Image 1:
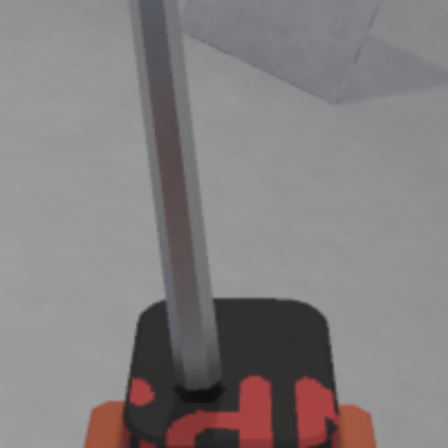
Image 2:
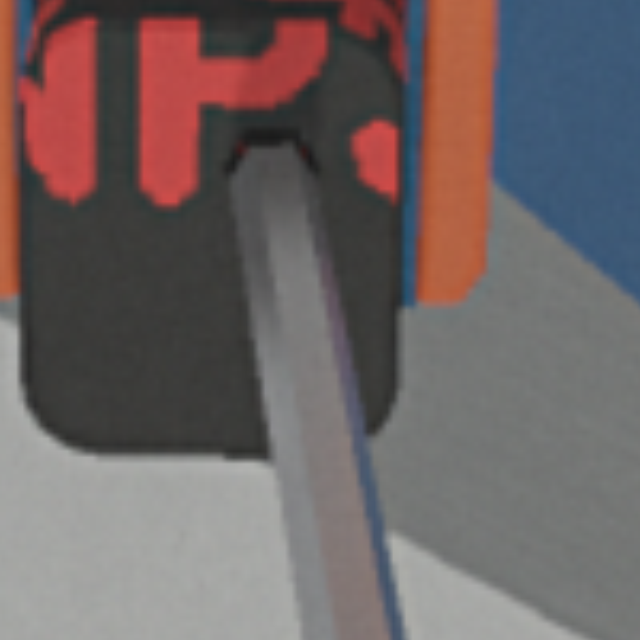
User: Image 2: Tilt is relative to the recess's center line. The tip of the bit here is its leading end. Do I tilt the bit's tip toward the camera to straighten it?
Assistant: No.
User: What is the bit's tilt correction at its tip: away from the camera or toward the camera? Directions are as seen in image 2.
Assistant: The tip needs 4° away from the camera.
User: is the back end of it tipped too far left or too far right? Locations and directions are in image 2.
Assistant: right
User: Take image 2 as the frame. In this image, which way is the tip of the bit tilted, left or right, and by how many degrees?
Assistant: Left, 7 degrees
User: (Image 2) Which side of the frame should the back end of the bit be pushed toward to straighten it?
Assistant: Left
